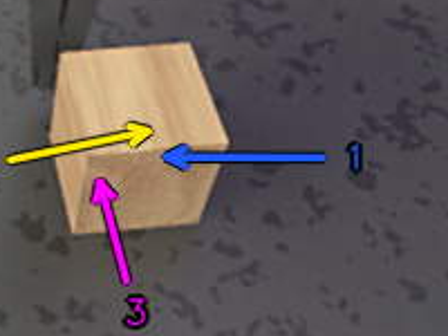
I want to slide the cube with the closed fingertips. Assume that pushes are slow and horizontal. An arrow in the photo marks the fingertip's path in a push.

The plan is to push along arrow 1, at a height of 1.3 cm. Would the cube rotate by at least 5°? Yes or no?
No
